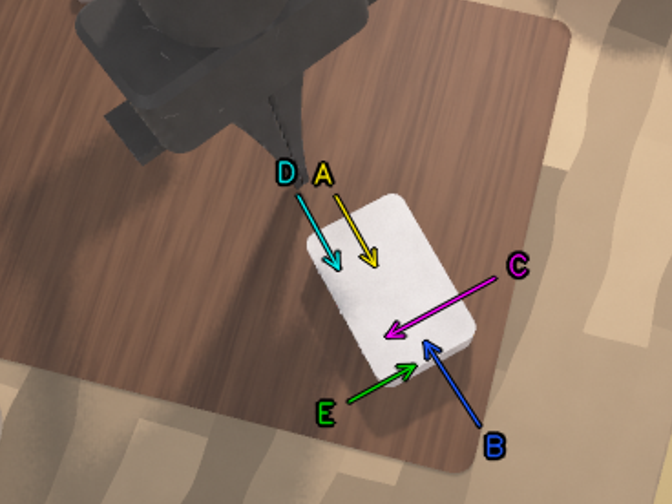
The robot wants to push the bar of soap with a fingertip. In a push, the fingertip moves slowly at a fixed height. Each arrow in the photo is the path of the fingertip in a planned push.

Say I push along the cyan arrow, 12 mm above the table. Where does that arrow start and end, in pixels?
From (298, 195) to (338, 268)

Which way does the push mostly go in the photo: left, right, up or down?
down

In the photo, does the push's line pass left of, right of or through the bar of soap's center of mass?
Left of it

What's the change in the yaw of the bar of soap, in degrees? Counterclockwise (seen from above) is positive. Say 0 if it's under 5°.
12
